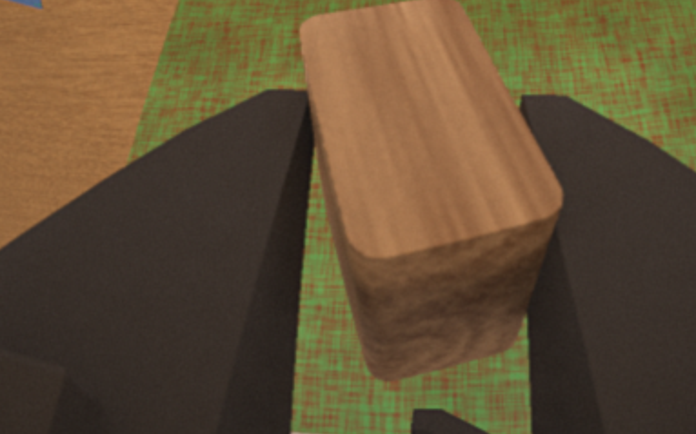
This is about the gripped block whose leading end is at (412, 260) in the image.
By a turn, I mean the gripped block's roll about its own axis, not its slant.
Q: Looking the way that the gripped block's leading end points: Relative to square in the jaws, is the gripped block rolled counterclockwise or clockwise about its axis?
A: Counterclockwise
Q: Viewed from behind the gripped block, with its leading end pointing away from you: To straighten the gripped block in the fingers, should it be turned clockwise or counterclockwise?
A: Clockwise
